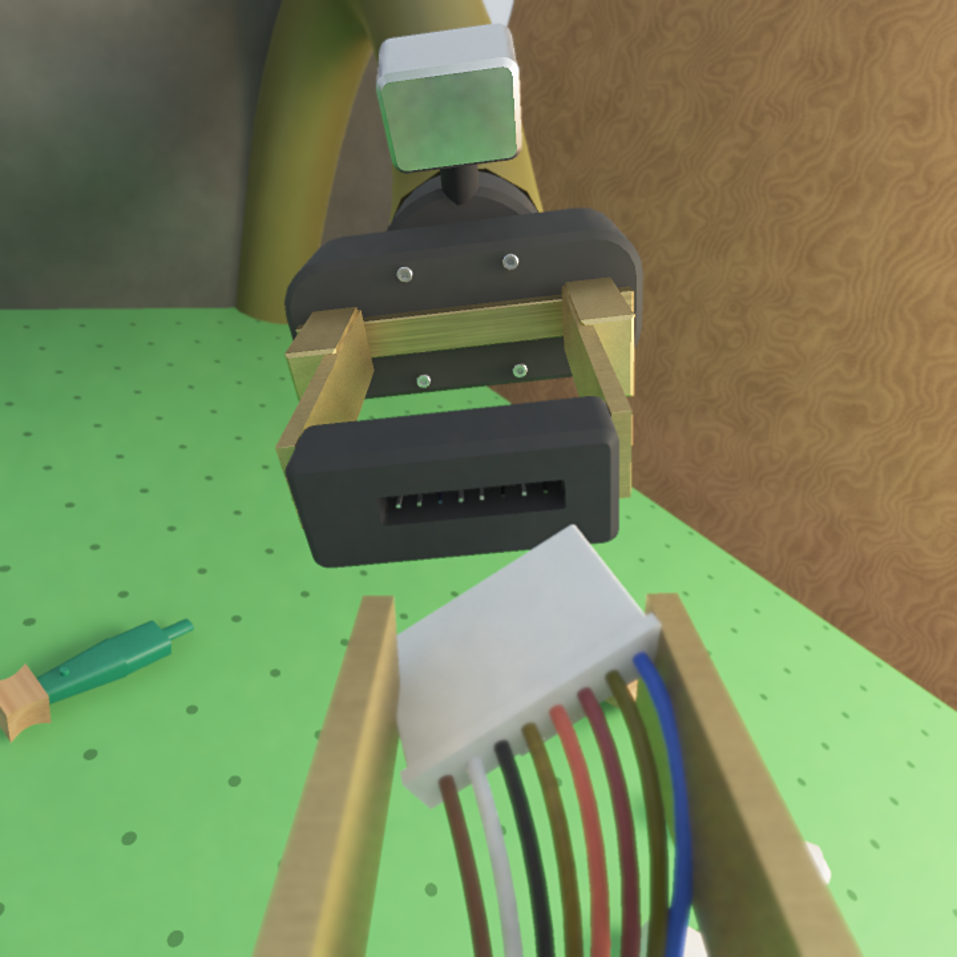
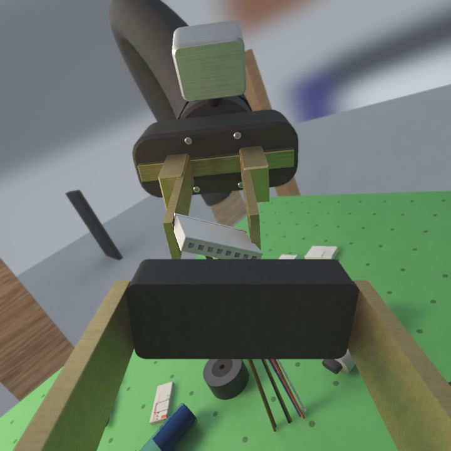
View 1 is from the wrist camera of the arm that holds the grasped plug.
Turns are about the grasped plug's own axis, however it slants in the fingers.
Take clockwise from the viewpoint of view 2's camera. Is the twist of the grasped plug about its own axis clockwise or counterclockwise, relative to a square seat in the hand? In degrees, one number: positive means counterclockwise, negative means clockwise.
-27
